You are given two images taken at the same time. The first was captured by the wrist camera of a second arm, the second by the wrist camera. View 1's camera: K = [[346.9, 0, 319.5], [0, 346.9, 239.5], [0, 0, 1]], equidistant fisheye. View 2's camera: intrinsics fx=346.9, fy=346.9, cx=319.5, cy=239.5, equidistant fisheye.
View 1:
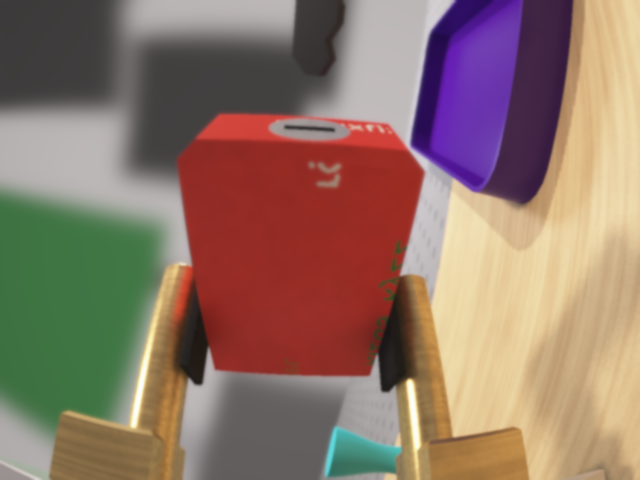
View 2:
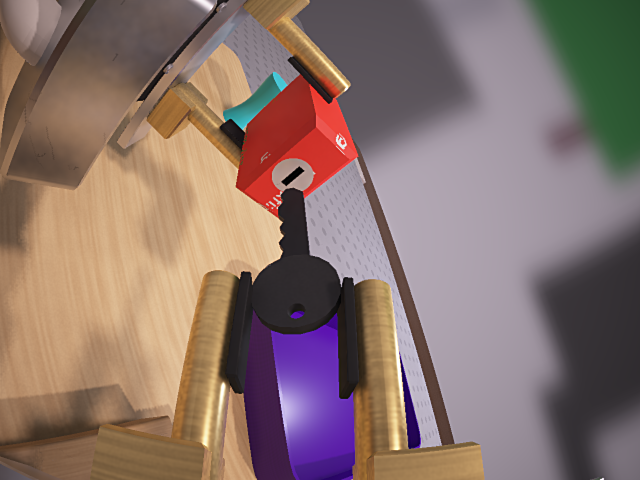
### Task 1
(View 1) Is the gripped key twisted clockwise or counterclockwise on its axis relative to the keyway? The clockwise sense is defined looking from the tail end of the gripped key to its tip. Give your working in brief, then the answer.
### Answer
Across its tip, its midline runs from (309, 74) to (321, 76)
Matched to the keyway, that would run from (307, 74) to (322, 75)
So it's rolled about 35° clockwise
So: clockwise
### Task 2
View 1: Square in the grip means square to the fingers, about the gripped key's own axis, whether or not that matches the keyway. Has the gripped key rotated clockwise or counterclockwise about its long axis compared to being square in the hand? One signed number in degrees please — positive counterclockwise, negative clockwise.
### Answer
12
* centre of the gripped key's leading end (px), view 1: (315, 75)
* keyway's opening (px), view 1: (309, 128)
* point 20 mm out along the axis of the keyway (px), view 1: (318, 15)
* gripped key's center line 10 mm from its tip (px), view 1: (319, 16)
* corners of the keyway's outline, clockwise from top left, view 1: (284, 125), (334, 128), (335, 132), (283, 129)
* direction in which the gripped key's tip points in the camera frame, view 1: [-0.07, 0.83, 0.55]
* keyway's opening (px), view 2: (292, 176)
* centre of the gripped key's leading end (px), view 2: (290, 190)
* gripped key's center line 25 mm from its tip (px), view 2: (293, 245)
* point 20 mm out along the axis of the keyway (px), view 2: (295, 212)
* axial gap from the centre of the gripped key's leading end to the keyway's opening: 9.8 mm
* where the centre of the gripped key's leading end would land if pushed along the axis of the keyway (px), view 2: (289, 174)
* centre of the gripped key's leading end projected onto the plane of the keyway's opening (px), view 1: (311, 130)
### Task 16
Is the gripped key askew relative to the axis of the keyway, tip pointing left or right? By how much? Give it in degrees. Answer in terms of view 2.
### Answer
0 deg
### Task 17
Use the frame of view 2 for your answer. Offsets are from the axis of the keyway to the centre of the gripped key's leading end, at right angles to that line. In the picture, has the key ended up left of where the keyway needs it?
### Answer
Yes
